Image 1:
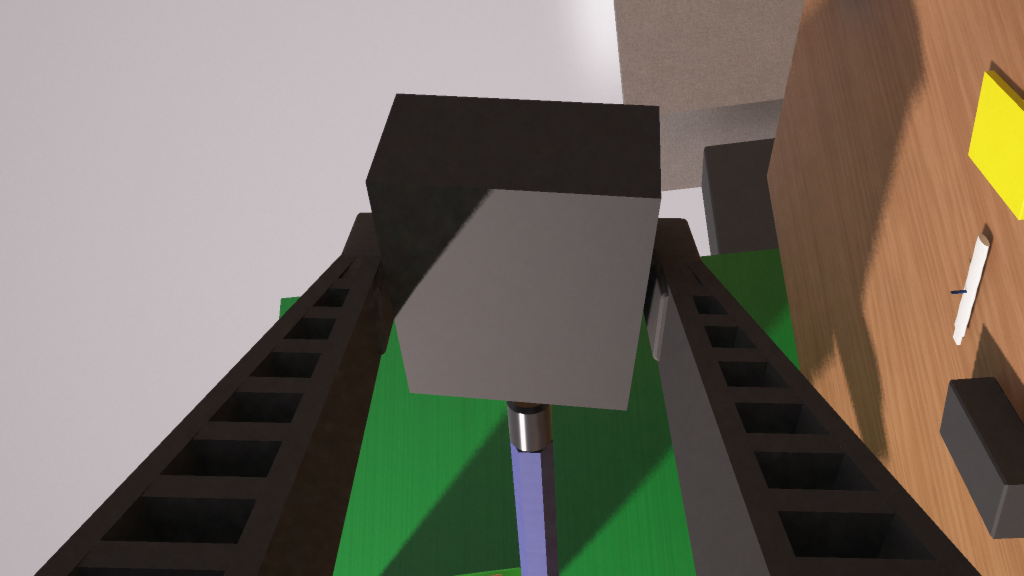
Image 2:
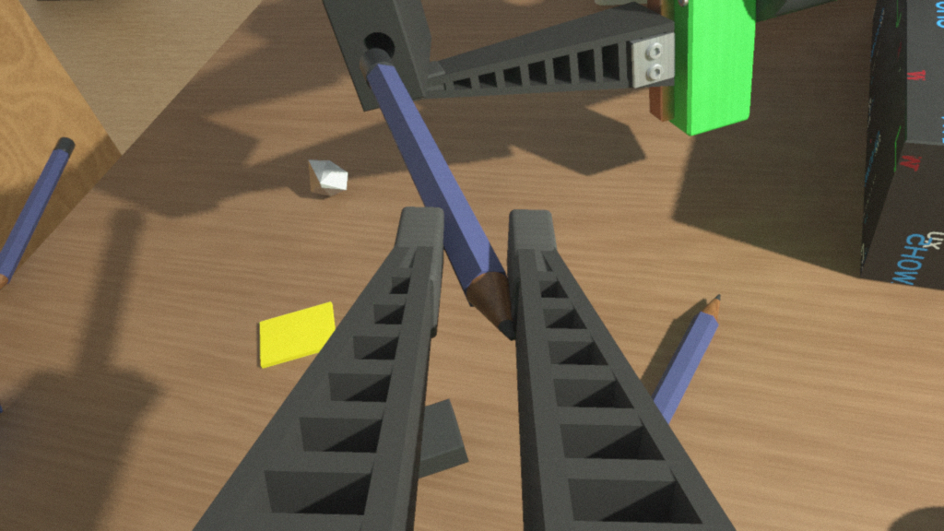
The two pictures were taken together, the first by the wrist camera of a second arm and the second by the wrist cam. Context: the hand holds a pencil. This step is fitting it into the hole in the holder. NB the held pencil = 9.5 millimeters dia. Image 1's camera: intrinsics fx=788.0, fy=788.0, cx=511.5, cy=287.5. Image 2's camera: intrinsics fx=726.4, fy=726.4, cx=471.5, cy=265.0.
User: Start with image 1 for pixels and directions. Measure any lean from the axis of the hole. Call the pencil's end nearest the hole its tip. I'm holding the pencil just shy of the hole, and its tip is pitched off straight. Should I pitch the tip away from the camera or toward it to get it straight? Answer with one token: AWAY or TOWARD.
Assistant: TOWARD
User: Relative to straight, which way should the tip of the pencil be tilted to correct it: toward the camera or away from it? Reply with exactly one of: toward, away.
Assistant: toward
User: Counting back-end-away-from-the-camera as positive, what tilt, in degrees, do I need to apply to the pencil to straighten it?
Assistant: 16 degrees
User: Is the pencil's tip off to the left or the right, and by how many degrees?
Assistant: The left, 2°
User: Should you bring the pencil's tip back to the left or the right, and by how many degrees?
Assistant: The right, 2°
